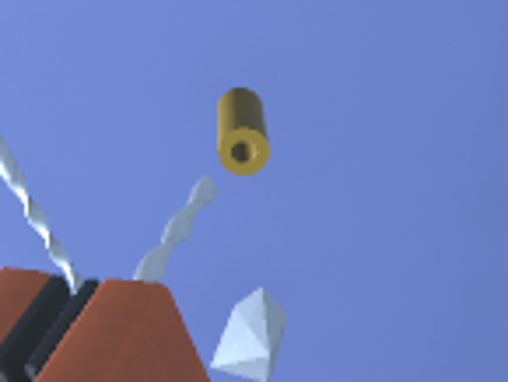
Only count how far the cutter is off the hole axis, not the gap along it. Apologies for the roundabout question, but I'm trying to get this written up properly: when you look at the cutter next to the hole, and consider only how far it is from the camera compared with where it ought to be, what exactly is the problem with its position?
It's too close to the camera

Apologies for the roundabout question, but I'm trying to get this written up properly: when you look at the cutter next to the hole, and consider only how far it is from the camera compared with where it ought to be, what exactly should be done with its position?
Move it farther from the camera

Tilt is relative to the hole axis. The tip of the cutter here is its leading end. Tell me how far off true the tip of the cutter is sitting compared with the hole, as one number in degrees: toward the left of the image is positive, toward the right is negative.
-26°

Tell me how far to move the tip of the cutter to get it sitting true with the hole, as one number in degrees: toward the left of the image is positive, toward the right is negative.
26°

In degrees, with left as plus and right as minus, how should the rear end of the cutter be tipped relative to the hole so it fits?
-26°

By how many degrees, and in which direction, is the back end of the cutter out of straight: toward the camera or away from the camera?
6°, away from the camera

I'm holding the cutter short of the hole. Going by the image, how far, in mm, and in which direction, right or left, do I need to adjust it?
7.0 mm, right

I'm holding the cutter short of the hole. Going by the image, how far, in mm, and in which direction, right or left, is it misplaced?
7.0 mm, left

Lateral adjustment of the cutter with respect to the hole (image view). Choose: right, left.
Right
